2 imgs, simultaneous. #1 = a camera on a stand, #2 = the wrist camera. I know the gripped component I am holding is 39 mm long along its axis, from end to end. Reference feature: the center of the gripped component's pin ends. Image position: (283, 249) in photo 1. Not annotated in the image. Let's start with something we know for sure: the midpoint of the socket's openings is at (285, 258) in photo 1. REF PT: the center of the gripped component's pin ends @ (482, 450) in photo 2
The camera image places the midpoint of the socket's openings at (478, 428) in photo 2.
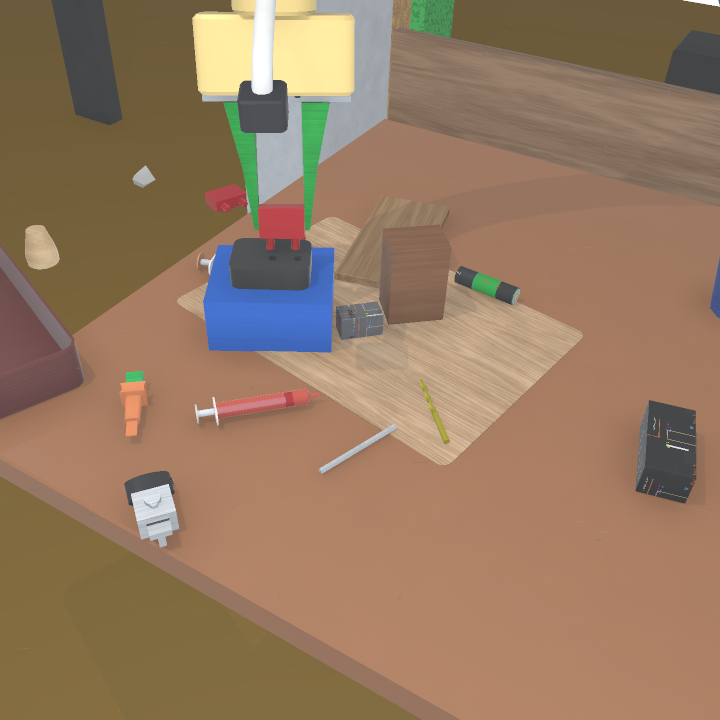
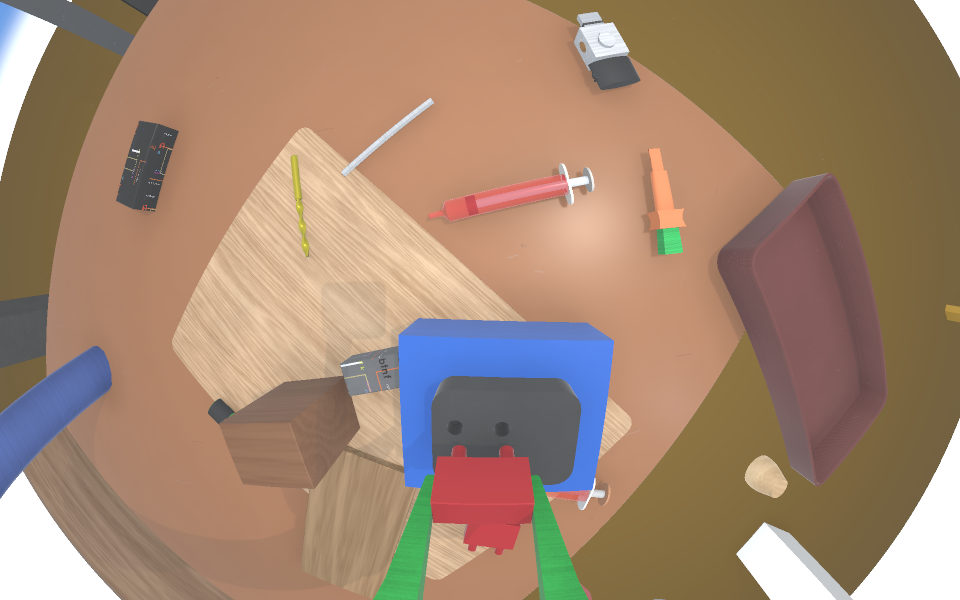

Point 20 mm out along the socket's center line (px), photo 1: (284, 238)
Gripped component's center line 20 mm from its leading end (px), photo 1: (282, 227)
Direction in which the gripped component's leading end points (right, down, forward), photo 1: [-0.01, 0.89, 0.46]
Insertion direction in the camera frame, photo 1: [-0.03, 0.77, 0.64]
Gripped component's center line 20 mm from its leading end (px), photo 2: (482, 480)
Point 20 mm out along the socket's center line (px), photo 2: (477, 449)
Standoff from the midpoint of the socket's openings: 3.2 mm
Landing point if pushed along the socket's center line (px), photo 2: (483, 446)
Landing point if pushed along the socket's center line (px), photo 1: (283, 252)
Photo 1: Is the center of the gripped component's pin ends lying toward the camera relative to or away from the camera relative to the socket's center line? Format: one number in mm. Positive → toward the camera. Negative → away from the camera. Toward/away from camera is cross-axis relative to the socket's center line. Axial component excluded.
-10.0
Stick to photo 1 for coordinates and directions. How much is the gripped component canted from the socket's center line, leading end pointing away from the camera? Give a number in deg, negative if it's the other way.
-12.6
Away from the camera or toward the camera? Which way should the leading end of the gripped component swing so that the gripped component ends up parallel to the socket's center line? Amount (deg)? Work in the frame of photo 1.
12.6° away
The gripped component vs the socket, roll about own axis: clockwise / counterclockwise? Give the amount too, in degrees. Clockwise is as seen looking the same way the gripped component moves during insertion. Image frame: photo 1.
1.2° counterclockwise
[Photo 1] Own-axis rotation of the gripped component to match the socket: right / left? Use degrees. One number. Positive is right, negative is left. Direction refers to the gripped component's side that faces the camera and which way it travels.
-1.2
